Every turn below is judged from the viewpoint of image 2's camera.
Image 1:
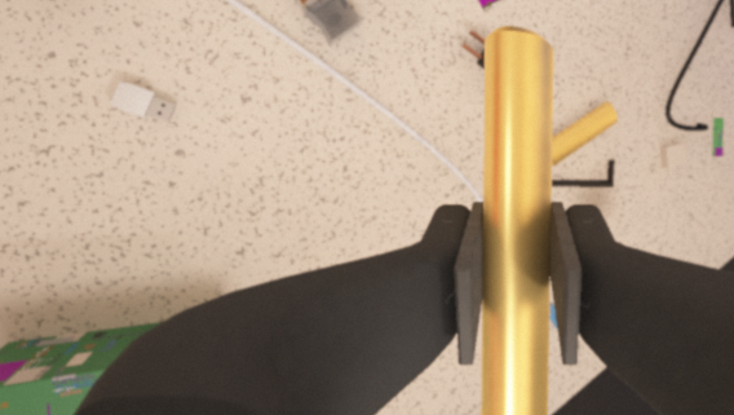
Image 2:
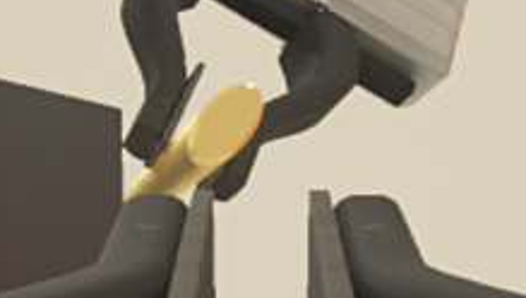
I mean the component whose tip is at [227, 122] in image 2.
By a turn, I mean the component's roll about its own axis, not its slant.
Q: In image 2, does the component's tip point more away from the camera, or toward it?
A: Toward

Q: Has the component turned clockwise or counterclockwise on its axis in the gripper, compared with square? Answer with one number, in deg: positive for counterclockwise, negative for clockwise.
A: -14

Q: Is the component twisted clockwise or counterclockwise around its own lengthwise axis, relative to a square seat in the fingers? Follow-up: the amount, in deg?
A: Clockwise, 14°
